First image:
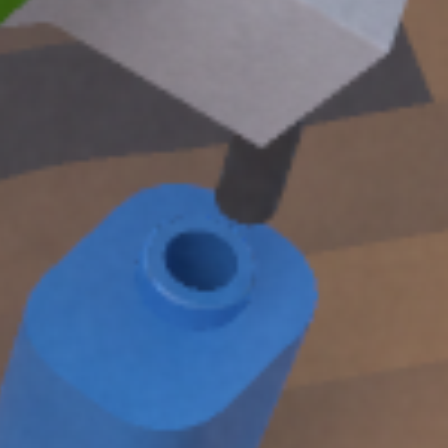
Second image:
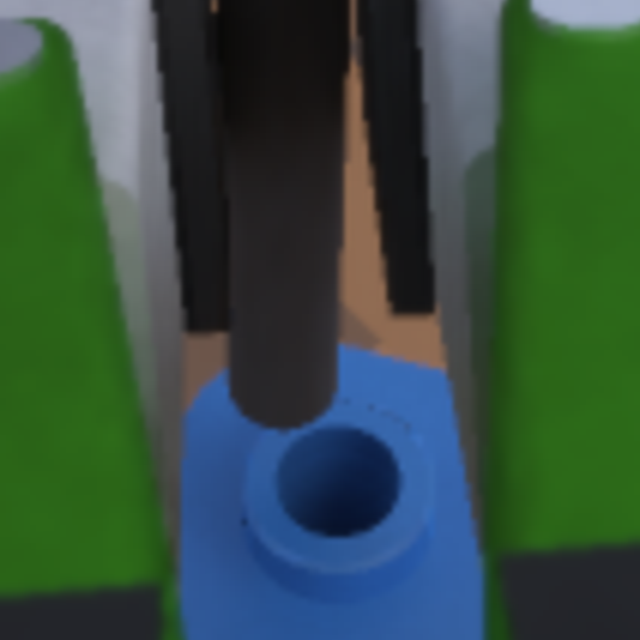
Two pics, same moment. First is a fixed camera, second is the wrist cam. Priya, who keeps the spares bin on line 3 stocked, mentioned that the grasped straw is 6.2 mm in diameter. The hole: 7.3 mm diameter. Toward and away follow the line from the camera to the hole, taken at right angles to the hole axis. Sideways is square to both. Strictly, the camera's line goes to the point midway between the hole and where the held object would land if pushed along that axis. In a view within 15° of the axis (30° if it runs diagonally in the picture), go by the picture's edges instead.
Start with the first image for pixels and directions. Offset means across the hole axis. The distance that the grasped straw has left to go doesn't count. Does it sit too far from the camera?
Yes.
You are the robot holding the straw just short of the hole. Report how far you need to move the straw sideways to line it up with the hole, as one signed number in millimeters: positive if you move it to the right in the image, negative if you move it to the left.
-2.0 mm
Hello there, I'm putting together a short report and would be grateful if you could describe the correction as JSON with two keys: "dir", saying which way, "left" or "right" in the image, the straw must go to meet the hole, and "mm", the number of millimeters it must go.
{"dir": "left", "mm": 2.0}
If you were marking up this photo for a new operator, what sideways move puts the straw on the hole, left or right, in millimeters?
Left, 2.0 mm
